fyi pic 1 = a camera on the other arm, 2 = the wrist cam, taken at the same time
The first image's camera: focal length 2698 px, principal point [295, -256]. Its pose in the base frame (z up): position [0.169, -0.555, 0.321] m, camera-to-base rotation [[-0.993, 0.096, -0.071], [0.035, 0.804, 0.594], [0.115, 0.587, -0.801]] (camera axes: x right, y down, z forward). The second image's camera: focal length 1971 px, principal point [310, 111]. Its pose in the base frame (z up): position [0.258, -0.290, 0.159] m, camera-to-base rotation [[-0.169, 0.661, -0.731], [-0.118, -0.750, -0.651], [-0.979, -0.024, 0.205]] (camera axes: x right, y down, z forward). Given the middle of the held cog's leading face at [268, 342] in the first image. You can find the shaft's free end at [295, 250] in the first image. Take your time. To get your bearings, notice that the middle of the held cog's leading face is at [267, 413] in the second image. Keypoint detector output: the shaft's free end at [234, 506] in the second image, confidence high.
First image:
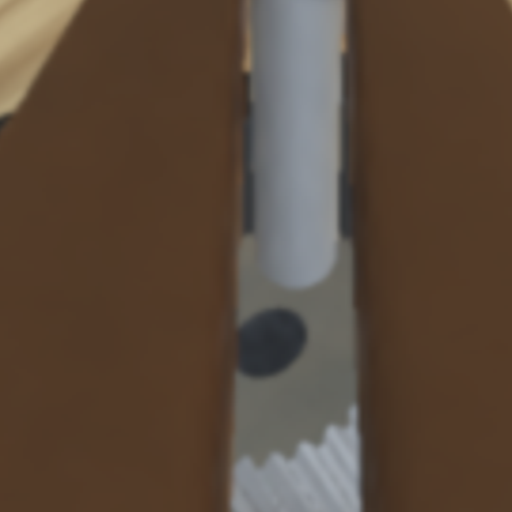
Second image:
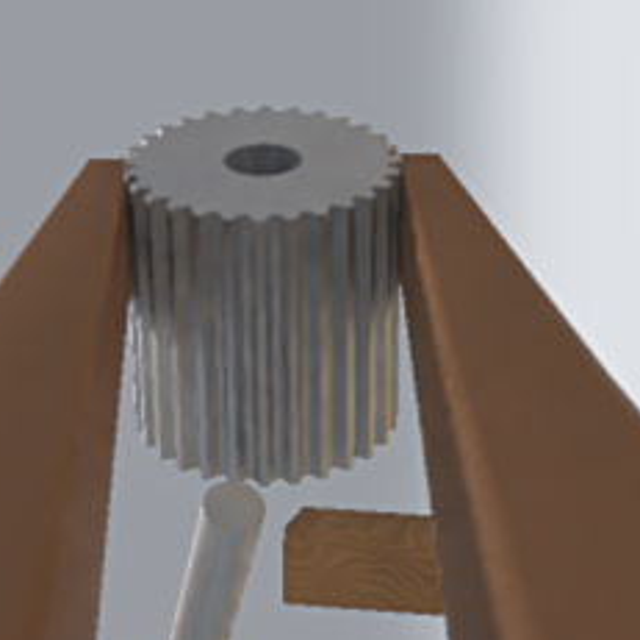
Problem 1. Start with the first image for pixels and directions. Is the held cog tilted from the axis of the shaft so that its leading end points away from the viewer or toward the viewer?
Away
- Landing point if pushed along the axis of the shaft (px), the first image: [266, 245]
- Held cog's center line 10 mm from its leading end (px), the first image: [317, 418]
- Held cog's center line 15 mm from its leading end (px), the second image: [264, 238]
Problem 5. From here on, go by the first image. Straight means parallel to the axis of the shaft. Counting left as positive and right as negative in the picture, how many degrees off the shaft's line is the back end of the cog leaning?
-20°
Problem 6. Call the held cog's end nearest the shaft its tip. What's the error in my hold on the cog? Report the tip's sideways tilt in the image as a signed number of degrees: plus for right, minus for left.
-20°
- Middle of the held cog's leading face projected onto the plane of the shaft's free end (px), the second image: [236, 527]
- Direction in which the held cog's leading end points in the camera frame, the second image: [0.01, 0.92, 0.39]
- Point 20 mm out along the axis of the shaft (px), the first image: [295, 372]
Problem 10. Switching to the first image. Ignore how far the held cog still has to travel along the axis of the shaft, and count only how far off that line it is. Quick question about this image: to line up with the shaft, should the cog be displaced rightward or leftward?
It should be displaced rightward.
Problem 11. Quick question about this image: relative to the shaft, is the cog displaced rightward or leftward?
It's displaced leftward.
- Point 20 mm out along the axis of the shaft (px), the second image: [273, 357]
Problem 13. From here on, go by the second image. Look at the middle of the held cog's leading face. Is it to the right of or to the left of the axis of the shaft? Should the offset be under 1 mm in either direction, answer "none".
none
